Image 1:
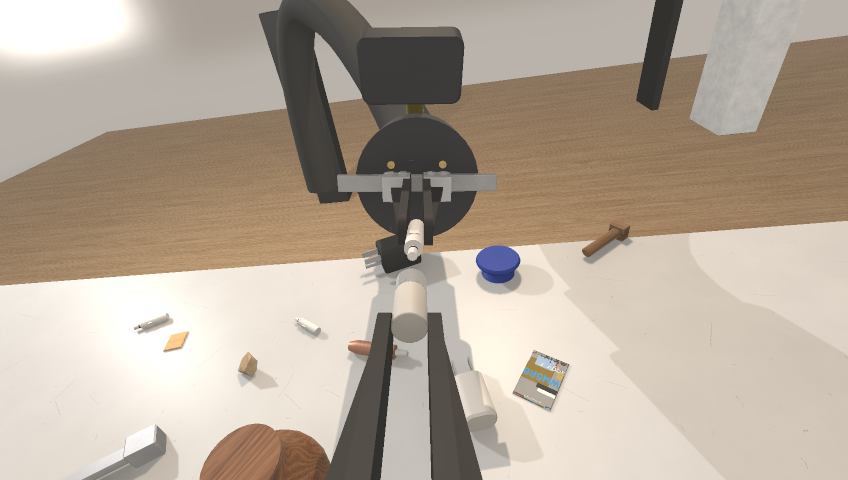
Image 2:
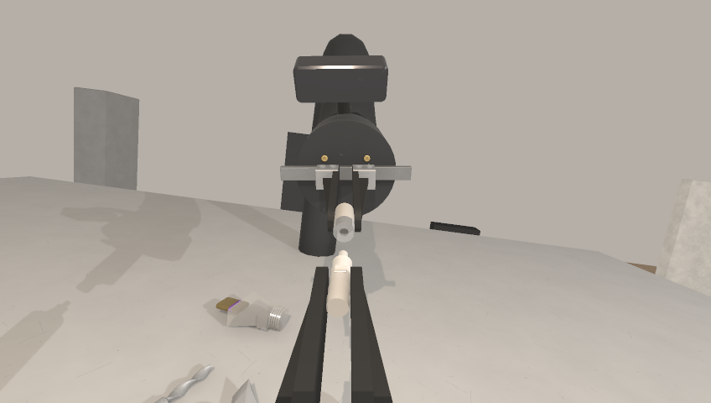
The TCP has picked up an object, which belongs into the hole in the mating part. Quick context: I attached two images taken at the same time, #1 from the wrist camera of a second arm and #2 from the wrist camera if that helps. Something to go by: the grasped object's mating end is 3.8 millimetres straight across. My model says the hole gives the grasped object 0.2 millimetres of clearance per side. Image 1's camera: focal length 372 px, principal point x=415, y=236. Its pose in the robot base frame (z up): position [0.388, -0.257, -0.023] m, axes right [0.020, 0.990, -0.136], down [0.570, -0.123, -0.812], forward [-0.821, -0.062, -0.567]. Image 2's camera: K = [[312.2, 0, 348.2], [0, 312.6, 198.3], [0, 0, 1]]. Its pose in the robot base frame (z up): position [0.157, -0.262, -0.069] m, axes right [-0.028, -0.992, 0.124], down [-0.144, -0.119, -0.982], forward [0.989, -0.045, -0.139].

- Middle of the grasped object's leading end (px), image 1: x=412, y=256

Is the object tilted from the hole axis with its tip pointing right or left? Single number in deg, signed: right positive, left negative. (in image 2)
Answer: 2

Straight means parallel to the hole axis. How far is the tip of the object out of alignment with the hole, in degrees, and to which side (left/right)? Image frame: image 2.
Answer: 2 degrees, right
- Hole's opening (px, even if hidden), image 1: x=411, y=281
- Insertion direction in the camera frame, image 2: [0.00, -0.35, 0.94]
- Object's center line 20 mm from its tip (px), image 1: x=415, y=236
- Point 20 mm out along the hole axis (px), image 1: x=412, y=255
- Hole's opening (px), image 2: x=343, y=232
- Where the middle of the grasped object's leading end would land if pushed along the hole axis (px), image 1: x=411, y=282
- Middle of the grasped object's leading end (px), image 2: x=343, y=254
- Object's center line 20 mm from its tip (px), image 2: x=339, y=284
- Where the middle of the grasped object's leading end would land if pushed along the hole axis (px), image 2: x=343, y=232
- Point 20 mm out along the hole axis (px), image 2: x=343, y=255

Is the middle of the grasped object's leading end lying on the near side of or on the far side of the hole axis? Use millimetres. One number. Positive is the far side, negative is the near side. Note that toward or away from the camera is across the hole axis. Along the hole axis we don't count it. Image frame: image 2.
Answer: 0.0

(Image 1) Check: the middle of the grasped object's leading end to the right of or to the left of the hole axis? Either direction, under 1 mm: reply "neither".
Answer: neither
